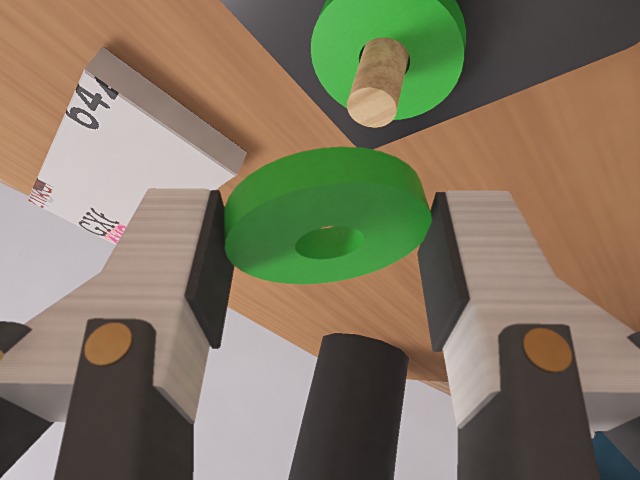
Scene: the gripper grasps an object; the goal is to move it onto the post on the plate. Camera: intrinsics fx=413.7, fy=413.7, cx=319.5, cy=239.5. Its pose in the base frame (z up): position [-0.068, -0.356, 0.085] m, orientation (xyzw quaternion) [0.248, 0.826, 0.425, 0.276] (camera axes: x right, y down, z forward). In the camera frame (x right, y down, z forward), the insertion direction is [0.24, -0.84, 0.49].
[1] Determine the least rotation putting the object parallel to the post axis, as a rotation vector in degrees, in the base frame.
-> [16, 15, 0]
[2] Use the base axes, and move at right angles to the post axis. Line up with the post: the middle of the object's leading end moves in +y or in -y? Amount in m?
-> 0.0023 m +y
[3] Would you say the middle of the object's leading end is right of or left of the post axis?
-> left
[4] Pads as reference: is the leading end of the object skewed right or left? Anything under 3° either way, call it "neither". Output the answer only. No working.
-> left
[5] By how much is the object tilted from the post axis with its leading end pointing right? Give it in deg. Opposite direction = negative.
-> -21.8
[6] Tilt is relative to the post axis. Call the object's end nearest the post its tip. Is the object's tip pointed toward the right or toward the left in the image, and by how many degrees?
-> Toward the left, 21.8°
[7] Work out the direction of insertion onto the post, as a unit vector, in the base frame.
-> [0.00, 0.00, -1.00]
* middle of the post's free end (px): (371, 108)
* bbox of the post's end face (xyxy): [347, 87, 396, 127]
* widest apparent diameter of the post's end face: 50 px
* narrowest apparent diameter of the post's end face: 39 px
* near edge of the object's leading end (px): (339, 145)
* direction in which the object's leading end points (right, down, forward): [-0.13, -0.87, 0.47]
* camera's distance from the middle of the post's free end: 8.3 cm
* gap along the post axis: 0.0254 m
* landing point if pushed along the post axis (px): (356, 104)
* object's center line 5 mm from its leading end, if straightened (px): (316, 237)
